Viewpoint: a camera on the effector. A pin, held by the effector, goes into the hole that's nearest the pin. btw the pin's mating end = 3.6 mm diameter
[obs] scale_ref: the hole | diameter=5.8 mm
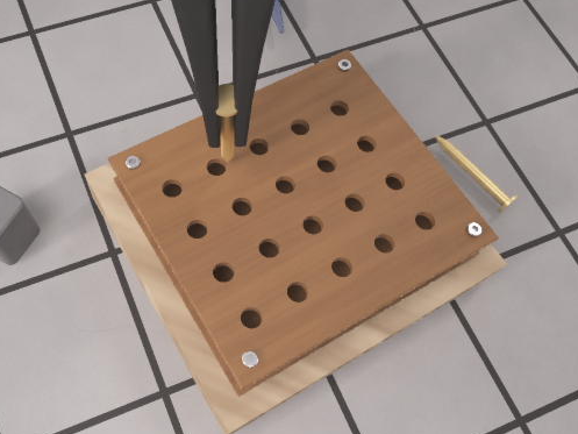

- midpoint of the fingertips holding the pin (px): [227, 132]
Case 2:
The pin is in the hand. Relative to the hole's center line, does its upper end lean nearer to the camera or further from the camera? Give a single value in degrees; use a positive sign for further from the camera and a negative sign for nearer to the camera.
-8
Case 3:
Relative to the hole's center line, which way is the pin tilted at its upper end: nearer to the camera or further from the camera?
nearer
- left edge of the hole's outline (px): [206, 166]
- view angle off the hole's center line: 31°
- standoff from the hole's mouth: 0 mm
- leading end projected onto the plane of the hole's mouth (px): [227, 162]
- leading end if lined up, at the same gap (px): [216, 166]
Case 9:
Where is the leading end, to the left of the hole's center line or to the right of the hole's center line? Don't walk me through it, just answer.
right
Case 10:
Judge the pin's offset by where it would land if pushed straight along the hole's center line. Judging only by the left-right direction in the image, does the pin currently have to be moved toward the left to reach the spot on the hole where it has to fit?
Yes
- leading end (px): [228, 161]
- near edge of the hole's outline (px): [215, 175]
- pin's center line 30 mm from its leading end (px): [226, 110]
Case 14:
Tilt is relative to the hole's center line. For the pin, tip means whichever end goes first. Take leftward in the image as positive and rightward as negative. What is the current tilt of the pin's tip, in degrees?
-3°
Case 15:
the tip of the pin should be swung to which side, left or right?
left
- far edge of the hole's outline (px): [217, 158]
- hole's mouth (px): [216, 167]
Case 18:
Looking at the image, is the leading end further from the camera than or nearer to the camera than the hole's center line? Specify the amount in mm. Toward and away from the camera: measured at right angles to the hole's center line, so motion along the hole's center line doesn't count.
further, 2 mm
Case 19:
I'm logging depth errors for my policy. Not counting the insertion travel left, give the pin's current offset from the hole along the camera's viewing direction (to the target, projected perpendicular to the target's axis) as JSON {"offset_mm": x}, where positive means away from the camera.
{"offset_mm": 2}
